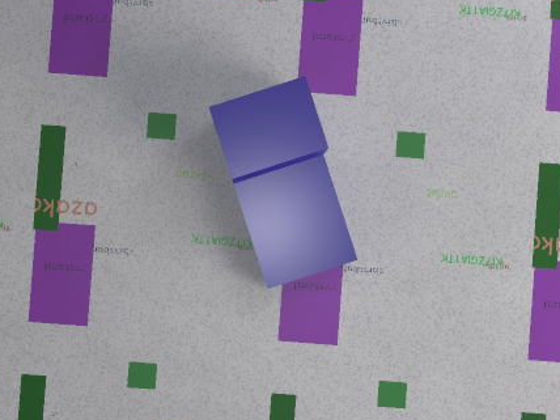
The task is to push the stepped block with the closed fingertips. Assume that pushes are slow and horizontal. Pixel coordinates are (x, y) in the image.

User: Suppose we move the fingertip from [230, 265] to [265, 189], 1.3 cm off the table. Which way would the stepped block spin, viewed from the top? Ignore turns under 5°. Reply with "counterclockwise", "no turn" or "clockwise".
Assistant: counterclockwise
